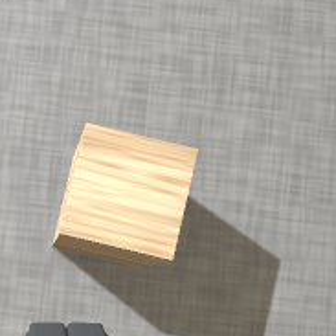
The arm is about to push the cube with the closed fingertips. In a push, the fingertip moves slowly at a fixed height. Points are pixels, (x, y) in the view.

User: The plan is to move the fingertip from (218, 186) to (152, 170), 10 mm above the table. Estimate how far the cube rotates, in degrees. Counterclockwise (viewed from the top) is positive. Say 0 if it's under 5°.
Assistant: 12
